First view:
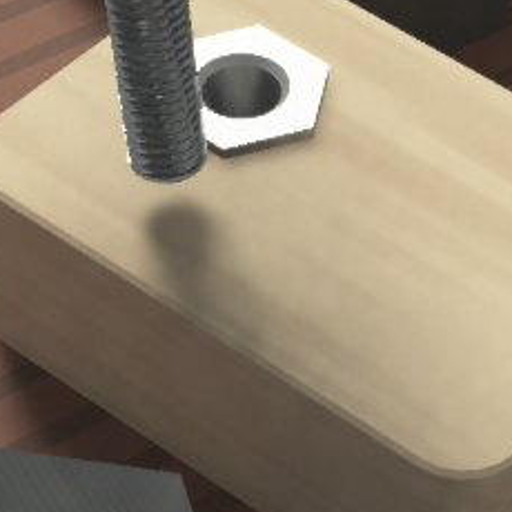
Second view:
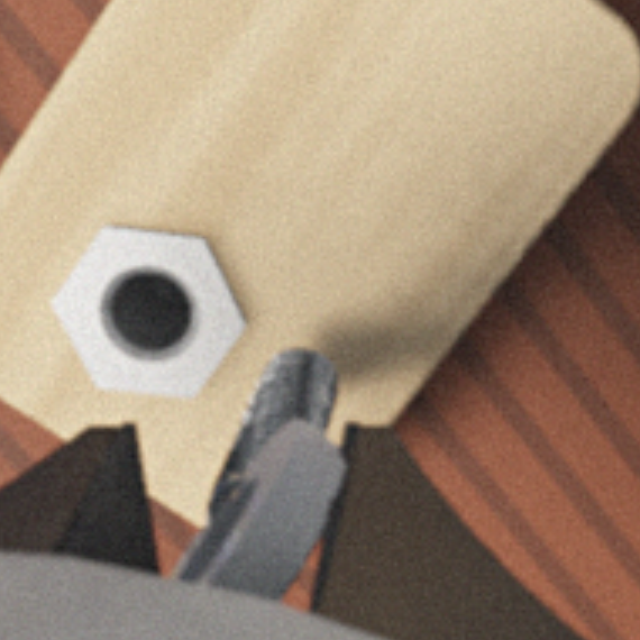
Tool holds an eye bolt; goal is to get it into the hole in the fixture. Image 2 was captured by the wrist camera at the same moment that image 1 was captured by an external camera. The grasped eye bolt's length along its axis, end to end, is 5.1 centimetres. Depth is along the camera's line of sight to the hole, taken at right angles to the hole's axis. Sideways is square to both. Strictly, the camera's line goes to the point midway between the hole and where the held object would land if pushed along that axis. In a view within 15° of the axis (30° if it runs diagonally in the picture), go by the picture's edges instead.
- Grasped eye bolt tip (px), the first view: (168, 159)
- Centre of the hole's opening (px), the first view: (241, 85)
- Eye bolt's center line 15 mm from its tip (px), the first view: (152, 39)
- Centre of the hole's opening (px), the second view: (149, 314)
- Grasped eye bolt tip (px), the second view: (301, 382)
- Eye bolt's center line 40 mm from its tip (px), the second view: (231, 573)
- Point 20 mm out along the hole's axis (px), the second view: (109, 371)
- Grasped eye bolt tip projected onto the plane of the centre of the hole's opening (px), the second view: (303, 371)
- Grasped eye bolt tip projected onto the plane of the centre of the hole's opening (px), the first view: (169, 186)
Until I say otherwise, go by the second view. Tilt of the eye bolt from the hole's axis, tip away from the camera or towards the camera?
Towards
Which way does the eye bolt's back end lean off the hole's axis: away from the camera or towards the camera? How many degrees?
Away, 5 degrees
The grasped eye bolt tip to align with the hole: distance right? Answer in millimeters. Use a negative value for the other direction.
-16.5
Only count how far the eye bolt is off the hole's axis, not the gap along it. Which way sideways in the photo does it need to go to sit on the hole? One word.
left
